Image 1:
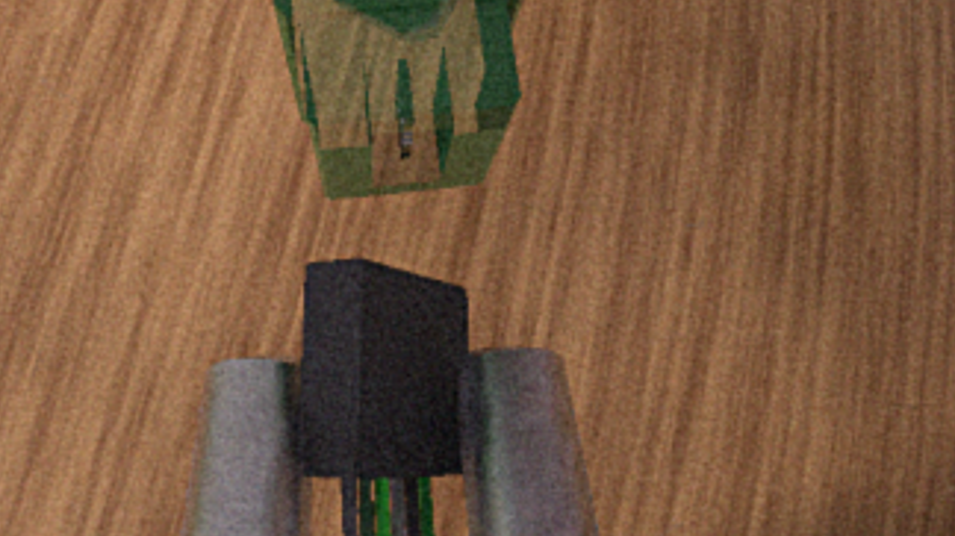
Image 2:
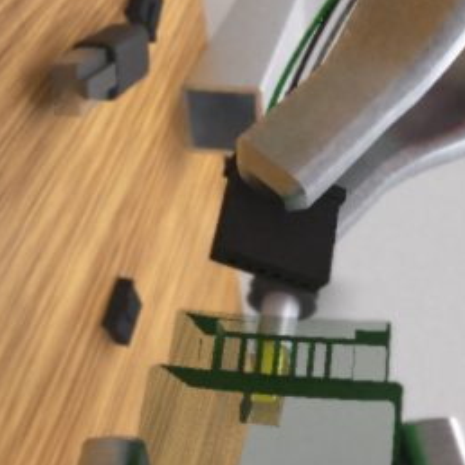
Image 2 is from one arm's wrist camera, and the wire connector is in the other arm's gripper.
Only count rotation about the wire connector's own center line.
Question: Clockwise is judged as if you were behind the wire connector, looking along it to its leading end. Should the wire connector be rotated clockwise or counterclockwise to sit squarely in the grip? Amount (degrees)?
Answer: clockwise, 31°

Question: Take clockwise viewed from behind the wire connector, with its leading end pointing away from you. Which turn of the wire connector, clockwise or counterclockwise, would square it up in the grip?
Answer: clockwise
